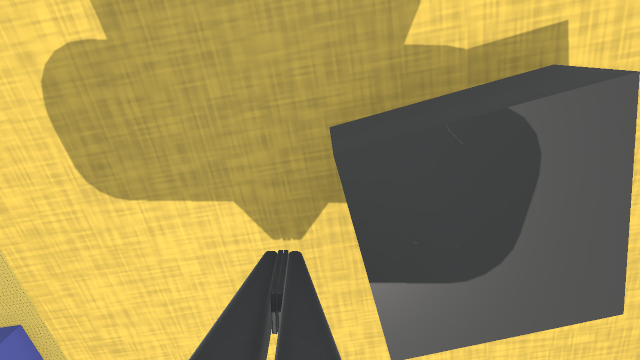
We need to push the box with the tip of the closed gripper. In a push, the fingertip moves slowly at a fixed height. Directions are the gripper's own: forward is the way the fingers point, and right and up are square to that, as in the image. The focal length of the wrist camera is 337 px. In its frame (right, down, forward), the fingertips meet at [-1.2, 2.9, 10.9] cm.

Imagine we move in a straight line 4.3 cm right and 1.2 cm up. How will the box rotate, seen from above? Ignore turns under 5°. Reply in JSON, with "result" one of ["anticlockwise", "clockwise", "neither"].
{"result": "neither"}

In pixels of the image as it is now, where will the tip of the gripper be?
[420, 236]

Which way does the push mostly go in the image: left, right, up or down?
right
